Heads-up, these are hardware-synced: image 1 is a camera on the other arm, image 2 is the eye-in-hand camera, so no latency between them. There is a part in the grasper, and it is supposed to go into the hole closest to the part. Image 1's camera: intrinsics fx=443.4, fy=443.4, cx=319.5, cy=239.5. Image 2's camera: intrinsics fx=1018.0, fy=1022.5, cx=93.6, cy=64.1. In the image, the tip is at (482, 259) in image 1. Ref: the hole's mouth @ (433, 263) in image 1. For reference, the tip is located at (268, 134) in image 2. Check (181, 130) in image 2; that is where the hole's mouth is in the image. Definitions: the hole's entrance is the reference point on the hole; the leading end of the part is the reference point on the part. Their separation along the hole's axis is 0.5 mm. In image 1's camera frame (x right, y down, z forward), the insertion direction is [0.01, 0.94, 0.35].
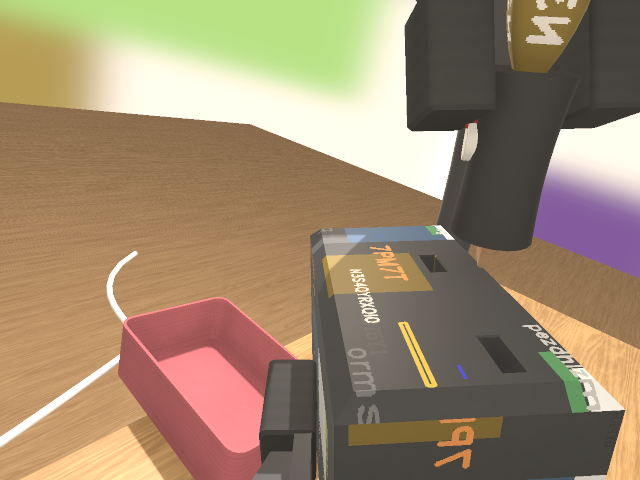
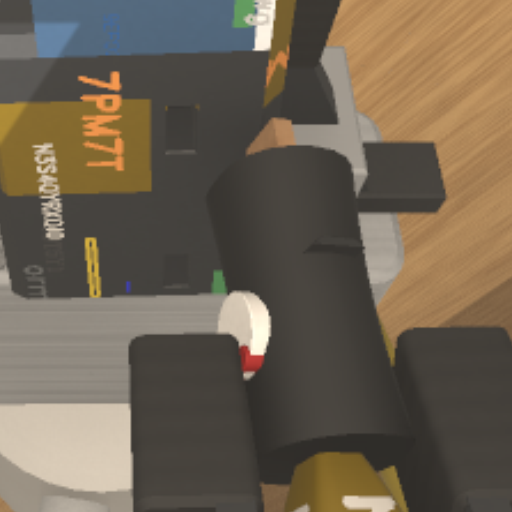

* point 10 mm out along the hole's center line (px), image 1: (438, 202)
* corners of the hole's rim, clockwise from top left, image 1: (419, 255), (434, 255), (447, 271), (431, 271)
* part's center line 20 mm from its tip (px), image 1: (513, 133)
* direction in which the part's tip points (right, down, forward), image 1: [-0.05, 0.89, 0.45]
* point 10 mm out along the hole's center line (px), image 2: (188, 224)
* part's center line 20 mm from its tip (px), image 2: (308, 352)
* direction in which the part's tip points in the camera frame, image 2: [-0.06, -0.81, 0.58]
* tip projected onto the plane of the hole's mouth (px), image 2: (267, 130)
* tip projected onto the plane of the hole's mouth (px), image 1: (481, 262)

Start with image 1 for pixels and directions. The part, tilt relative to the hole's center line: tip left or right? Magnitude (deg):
5 degrees left

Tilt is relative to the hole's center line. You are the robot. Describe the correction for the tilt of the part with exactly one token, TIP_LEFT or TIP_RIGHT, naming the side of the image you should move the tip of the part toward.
TIP_RIGHT

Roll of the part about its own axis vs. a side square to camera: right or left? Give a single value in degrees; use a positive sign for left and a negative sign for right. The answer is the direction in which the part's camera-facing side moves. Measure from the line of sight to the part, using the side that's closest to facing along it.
-8

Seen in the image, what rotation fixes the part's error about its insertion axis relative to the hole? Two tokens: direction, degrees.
anticlockwise 19

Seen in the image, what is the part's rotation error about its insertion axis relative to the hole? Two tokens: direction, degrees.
clockwise 19

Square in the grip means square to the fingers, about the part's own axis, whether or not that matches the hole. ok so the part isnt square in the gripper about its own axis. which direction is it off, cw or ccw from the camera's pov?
cw

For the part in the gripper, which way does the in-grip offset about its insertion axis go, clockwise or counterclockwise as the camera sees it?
clockwise

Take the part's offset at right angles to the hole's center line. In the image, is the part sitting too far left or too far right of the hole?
Right

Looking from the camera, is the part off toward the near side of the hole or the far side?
Far side

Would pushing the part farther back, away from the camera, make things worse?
Yes

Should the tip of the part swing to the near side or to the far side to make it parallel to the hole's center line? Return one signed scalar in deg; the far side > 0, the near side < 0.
-5

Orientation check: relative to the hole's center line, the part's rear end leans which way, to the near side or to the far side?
near side

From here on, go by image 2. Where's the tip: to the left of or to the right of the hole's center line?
right

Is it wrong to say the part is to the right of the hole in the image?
No

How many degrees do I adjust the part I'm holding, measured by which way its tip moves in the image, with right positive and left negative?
2°

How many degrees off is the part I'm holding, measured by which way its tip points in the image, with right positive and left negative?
-2°

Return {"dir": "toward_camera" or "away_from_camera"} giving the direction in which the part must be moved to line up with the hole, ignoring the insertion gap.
{"dir": "toward_camera"}

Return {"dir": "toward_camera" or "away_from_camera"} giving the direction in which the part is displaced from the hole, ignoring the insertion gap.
{"dir": "away_from_camera"}
